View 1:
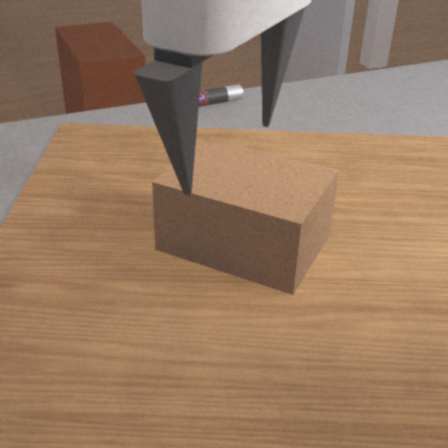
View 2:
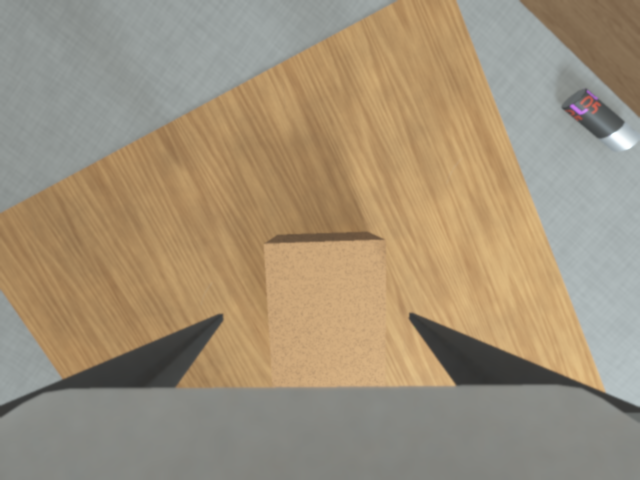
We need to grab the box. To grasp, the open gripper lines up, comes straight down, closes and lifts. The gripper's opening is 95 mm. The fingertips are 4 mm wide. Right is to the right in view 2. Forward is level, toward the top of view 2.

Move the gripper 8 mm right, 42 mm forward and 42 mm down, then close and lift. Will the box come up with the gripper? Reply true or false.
false
